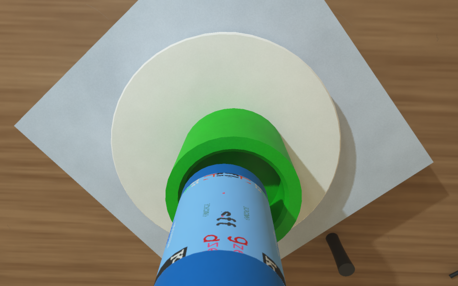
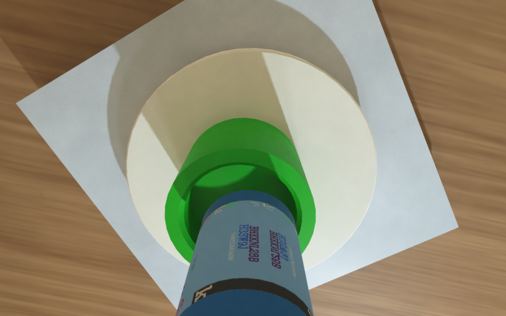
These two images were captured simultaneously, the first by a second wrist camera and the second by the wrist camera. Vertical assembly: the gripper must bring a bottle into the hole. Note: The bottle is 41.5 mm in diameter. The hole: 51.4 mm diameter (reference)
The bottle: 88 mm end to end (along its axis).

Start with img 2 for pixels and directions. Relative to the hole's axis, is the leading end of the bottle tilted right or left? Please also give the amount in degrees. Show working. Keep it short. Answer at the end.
Leading end at (248, 230)
30 mm back along its center line: (246, 275)
If it were straight, that would be at (247, 275)
The difference has a component of 0.5 px left
At about 2.78 px/mm, that's 0.5 / 2.78 = 0.2 mm
Its tail end leans asin(0.2 / 30) = 0° that way
Answer: 0 degrees
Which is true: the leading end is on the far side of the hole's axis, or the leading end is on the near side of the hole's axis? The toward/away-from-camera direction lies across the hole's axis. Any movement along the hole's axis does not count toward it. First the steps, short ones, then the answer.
Img 2: leading end at (248, 230), hole at (240, 219)
Img 1: leading end at (224, 201), hole at (233, 200)
Let g be the gap along the axis, d the offset away from img 2's camera, and s the offset to the right in img 2
s ≈ 3.9 mm
In img 2 it looks 4.5 mm out along the axis: 0.51 g + 0.86 d - 0.02 s = 4.5
In img 1 it looks 0.3 mm out along the axis: 0.51 g - 0.85 d + 0.13 s = 0.3
Solving: g = 4.3 mm, d = 2.8 mm
Answer: Far side
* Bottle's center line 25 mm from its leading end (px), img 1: (223, 233)
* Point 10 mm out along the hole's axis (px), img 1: (233, 211)
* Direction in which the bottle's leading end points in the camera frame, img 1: [0.01, -0.35, 0.94]
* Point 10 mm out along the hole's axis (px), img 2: (239, 231)
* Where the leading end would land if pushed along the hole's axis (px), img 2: (248, 225)
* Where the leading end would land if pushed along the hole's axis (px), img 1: (224, 196)
